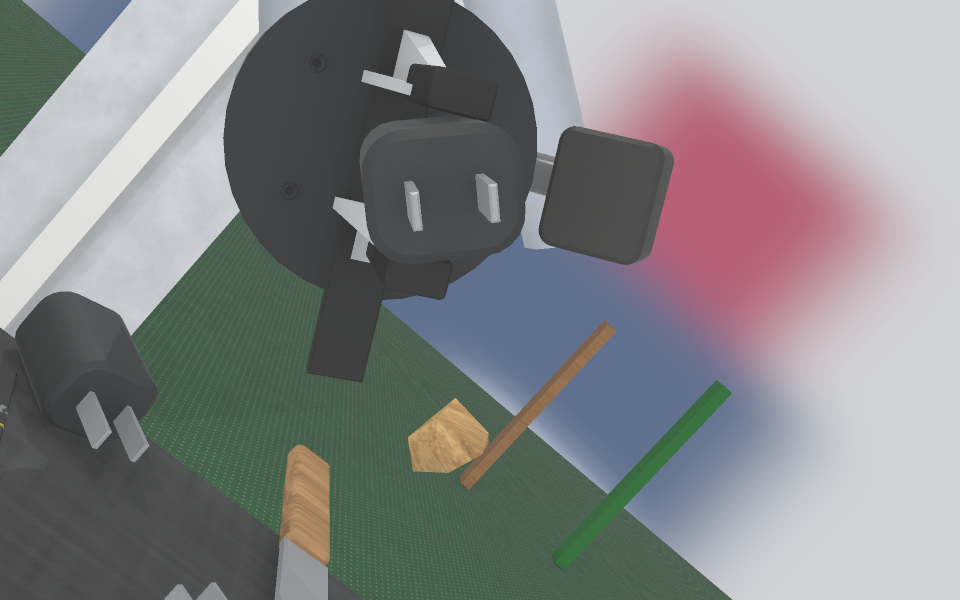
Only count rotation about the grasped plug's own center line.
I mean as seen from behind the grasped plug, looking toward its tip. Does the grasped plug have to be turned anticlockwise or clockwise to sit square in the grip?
anticlockwise
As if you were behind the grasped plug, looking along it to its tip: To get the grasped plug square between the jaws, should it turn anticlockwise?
yes
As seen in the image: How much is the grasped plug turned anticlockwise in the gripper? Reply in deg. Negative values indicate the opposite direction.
+20
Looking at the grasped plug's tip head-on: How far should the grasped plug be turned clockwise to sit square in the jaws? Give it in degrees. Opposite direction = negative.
+20
